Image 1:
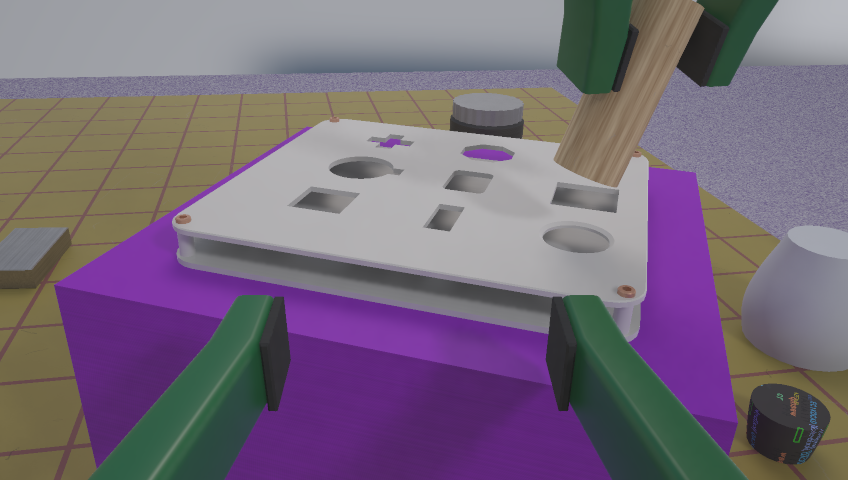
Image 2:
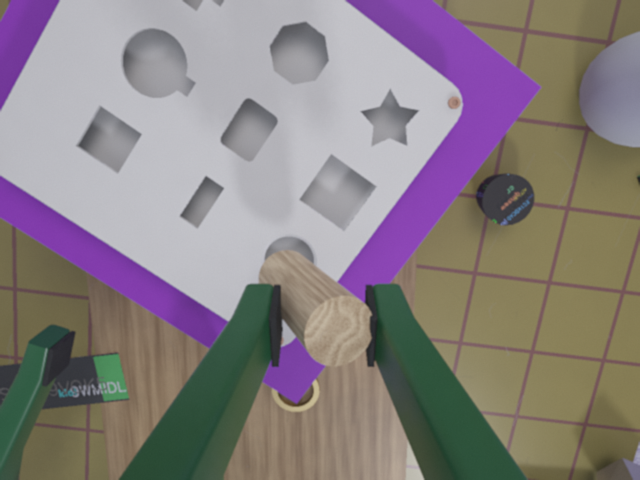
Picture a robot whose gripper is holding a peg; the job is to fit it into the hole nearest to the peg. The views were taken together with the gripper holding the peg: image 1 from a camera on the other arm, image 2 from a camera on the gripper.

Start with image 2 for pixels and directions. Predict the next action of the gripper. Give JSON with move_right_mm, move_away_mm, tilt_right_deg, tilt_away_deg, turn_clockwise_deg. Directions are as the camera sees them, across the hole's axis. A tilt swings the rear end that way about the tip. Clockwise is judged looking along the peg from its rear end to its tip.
{"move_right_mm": 0.0, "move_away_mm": -0.1, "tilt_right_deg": -20, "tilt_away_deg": 5, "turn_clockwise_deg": 0}
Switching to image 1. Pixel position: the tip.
[585, 172]
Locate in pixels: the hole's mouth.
[576, 236]
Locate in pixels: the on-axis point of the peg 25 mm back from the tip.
[621, 95]
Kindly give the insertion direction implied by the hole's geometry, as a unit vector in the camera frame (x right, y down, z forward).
[-0.03, 0.90, 0.43]
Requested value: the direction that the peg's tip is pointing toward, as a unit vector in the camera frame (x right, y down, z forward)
[-0.36, 0.88, 0.30]
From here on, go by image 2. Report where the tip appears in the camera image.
[285, 276]
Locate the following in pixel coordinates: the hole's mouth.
[289, 261]
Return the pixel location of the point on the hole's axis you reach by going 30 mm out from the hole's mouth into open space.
[283, 283]
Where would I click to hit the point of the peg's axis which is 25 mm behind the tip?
[306, 297]
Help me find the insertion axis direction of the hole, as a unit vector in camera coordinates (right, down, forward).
[0.00, -0.23, 0.97]
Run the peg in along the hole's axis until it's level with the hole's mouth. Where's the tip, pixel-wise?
[289, 261]
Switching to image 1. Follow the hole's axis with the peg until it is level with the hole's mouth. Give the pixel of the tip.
[576, 236]
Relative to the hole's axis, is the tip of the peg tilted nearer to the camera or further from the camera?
nearer
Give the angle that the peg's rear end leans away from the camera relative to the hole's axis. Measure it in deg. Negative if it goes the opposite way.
12
